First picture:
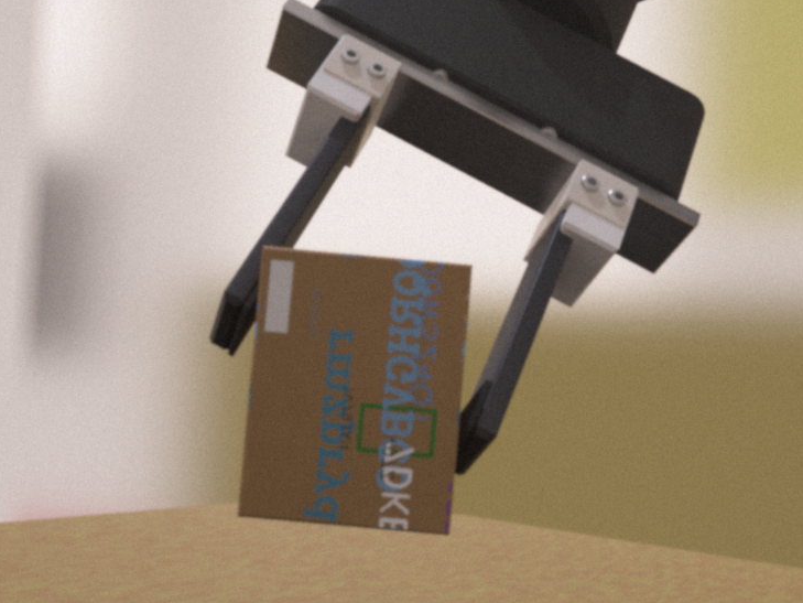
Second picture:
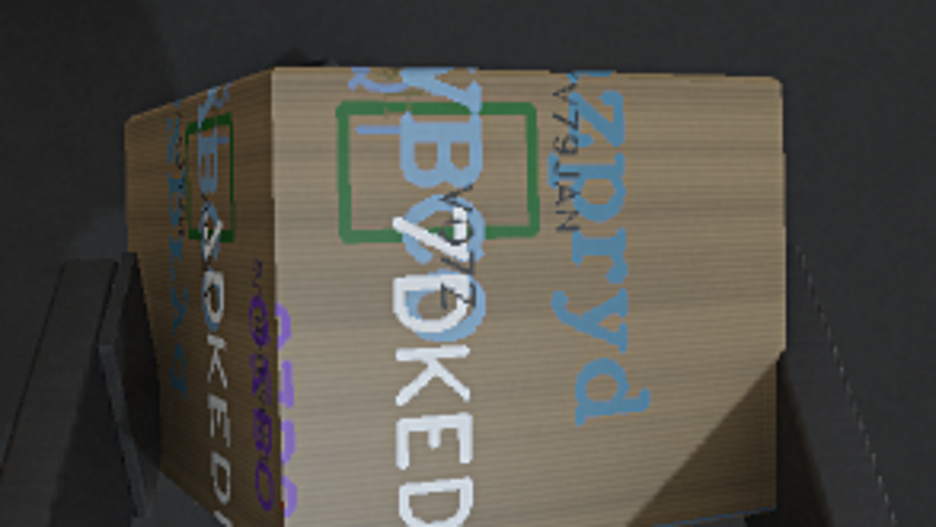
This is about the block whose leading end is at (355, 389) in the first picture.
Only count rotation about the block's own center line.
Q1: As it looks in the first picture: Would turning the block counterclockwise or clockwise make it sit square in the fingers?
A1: Clockwise
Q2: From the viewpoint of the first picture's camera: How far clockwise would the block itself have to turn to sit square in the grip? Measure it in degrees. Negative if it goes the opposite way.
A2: 23
